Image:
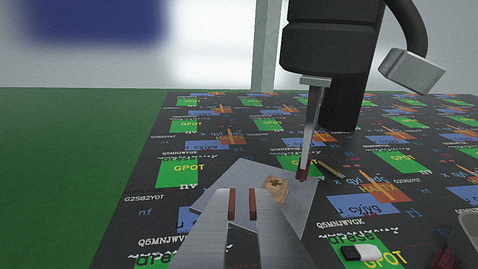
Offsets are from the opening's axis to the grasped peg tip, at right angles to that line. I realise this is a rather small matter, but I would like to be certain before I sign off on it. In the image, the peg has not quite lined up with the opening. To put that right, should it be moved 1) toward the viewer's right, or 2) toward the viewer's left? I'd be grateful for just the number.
2
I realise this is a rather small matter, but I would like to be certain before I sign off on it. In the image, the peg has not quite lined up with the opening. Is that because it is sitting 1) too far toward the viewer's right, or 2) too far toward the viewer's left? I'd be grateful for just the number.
1
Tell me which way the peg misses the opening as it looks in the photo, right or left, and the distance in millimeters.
Right, 27.3 millimeters
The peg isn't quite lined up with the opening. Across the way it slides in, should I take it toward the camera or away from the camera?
toward
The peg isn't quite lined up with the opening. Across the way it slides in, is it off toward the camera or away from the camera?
away
